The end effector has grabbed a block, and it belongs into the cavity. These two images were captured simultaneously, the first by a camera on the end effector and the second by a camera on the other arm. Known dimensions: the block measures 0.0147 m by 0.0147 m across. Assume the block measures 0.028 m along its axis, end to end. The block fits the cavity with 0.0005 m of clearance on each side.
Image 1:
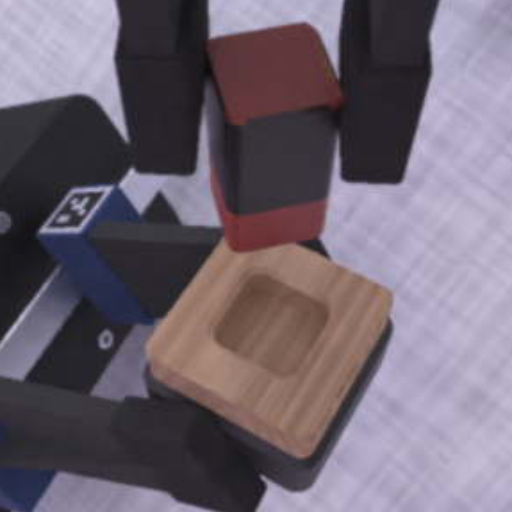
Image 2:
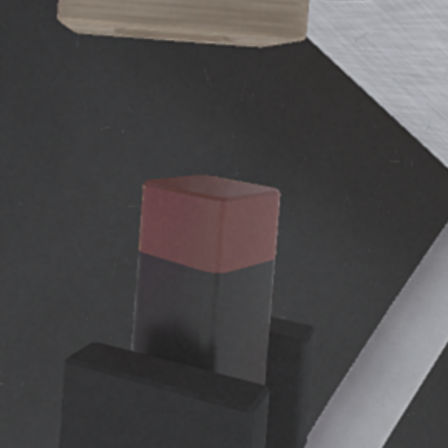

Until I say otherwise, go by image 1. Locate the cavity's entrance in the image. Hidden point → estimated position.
[272, 320]

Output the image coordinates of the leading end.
[266, 207]

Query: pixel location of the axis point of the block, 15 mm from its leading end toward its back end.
[269, 139]

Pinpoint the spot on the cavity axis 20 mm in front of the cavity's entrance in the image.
[276, 254]

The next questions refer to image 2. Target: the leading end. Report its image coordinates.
[212, 185]

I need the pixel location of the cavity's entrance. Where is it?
[175, 35]

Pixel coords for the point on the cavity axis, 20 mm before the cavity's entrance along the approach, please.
[165, 174]

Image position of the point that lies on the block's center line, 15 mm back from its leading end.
[204, 292]

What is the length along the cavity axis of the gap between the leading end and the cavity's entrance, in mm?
20.3

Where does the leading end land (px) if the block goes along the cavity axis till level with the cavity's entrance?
[223, 37]

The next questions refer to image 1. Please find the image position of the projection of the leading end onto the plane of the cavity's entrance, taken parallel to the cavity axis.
[263, 279]

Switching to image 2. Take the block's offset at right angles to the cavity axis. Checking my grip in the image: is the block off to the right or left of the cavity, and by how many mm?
Right, 6.7 mm

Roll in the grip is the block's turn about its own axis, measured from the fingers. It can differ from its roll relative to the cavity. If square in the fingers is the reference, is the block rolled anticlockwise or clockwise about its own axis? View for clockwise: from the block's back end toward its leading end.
Anticlockwise

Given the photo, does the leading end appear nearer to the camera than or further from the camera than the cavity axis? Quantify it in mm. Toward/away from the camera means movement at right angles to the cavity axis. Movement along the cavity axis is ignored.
4.6 mm nearer

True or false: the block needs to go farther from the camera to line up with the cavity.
True
